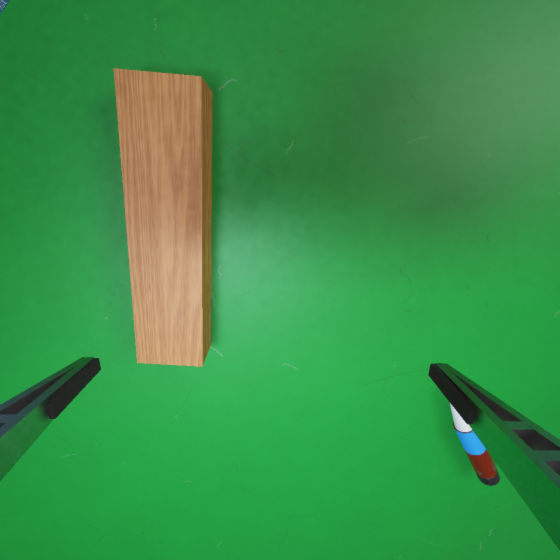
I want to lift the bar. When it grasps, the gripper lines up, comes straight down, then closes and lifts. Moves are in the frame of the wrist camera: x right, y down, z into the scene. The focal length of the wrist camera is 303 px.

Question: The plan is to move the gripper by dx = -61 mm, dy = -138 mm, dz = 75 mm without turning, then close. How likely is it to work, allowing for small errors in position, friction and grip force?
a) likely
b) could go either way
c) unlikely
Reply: b
